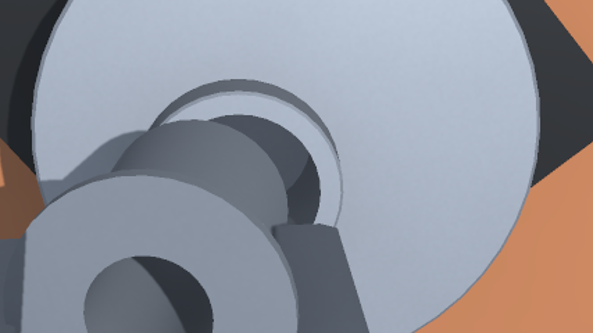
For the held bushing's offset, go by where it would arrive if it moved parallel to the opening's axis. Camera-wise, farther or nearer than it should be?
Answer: Nearer
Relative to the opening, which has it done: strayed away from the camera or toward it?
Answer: toward
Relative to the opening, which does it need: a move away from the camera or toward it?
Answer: away
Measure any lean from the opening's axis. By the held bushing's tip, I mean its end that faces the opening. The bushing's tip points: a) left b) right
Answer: b
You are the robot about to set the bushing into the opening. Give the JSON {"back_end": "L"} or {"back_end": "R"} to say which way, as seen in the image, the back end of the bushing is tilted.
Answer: {"back_end": "L"}
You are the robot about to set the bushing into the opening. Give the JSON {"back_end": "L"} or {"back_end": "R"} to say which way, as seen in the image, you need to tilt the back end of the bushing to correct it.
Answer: {"back_end": "R"}
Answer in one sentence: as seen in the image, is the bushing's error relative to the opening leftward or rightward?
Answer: Its error is leftward.
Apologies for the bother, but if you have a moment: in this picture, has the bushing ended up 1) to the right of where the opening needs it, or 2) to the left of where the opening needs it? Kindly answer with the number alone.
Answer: 2
